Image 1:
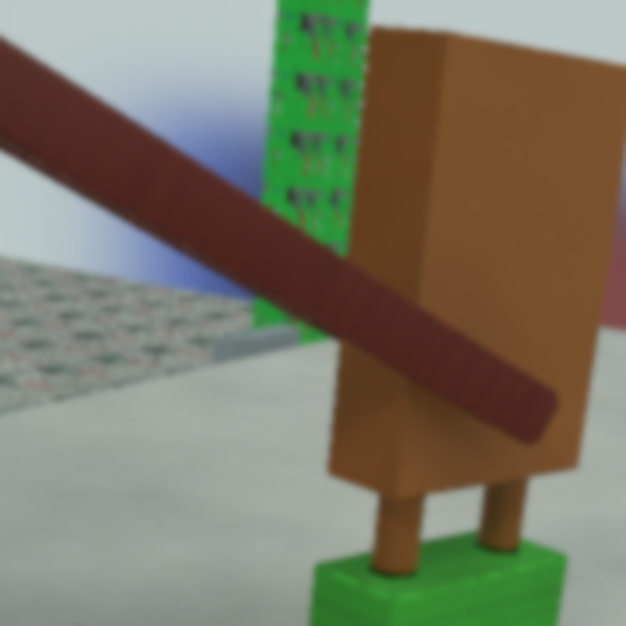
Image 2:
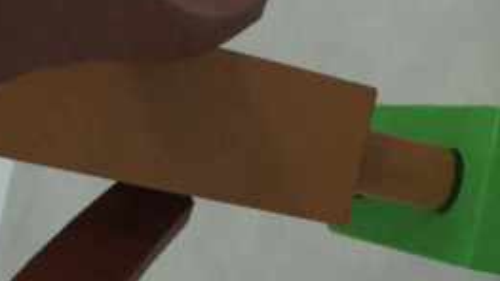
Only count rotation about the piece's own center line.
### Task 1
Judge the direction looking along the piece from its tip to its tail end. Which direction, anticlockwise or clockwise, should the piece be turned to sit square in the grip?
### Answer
anticlockwise

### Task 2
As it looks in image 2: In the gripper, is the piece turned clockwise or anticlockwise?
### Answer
anticlockwise

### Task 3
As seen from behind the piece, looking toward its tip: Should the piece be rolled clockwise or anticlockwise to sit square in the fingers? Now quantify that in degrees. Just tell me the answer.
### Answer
20° clockwise

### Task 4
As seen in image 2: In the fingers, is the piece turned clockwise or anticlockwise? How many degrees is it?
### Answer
20° anticlockwise
